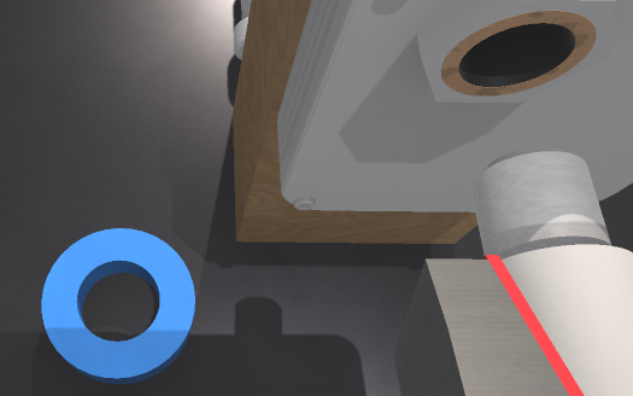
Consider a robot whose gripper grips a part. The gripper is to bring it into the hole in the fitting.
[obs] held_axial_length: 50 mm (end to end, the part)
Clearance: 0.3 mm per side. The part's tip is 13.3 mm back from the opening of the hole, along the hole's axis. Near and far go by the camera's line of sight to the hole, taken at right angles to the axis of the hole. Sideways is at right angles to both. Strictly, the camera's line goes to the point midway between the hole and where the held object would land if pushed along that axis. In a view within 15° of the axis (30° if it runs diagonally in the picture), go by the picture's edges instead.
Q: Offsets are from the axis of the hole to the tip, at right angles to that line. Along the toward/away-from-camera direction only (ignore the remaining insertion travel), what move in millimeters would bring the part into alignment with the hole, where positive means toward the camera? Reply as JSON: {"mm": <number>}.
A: {"mm": 2.8}

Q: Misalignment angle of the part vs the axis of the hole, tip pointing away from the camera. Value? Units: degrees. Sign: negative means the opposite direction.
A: 6

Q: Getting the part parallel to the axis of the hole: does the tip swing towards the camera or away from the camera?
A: towards

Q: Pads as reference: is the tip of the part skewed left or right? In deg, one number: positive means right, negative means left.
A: 2

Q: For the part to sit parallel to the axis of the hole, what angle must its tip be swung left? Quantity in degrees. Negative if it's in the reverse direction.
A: -1

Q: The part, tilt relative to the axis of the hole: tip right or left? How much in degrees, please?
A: 1° left

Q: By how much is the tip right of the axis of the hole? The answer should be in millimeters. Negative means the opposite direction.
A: -1.6

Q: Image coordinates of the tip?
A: [523, 166]

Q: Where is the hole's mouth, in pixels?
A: [515, 57]

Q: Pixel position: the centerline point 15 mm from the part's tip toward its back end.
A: [553, 284]

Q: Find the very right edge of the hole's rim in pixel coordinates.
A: [575, 40]

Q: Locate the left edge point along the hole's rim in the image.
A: [459, 73]

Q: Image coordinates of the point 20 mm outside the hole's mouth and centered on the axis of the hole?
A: [549, 207]

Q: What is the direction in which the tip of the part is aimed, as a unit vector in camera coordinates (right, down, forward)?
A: [0.04, -0.89, 0.46]

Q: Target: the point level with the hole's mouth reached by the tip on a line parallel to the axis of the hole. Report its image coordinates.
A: [503, 73]
